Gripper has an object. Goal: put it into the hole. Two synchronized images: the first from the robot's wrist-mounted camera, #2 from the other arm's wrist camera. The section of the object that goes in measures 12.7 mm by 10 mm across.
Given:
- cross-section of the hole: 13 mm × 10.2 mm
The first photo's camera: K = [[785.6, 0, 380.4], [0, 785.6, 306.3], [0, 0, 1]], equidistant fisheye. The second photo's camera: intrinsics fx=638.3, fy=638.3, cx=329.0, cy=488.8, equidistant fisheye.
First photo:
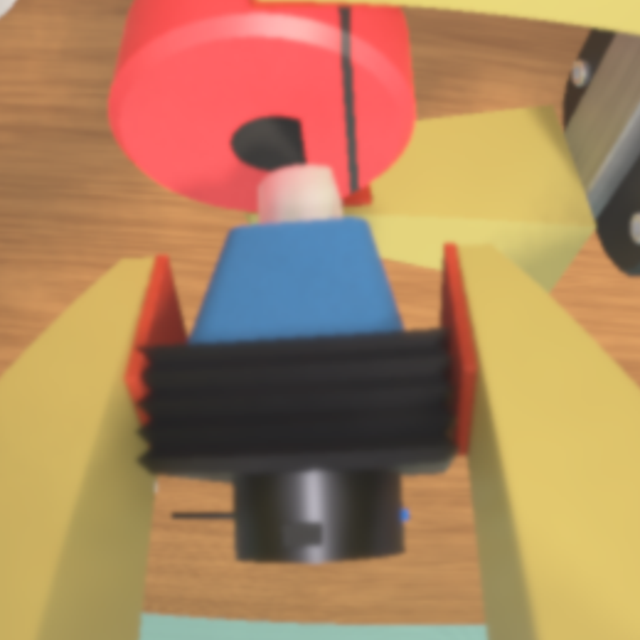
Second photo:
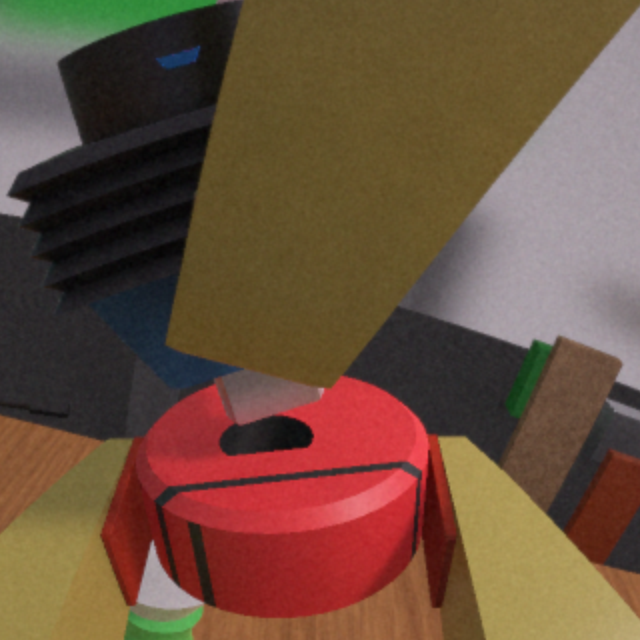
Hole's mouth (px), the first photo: (277, 145)
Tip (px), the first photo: (308, 185)
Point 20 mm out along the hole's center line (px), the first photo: (273, 276)
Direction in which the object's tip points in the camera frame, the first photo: [-0.05, -0.97, 0.25]
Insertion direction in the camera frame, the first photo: [-0.04, -0.90, 0.43]
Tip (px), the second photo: (275, 400)
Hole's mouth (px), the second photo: (266, 437)
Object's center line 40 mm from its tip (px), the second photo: (181, 77)
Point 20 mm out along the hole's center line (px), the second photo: (254, 297)
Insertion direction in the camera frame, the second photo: [0.02, 0.81, 0.58]
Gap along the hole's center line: 7.8 mm
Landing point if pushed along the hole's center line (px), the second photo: (279, 453)
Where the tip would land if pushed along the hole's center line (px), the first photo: (308, 136)
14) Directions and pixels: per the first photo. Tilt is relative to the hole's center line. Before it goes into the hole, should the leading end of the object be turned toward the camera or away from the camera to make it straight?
away
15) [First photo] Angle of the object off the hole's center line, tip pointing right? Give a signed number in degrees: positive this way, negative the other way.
-1.7
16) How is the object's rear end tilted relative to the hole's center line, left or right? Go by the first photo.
Right
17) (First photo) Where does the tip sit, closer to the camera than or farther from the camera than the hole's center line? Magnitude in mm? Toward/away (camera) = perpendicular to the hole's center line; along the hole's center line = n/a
Closer, 1.9 mm
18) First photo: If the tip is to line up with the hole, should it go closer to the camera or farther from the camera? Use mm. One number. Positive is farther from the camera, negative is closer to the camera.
1.9
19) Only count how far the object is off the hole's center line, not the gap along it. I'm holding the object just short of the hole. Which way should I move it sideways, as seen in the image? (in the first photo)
Left.
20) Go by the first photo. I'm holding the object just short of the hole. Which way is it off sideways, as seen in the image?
Right.
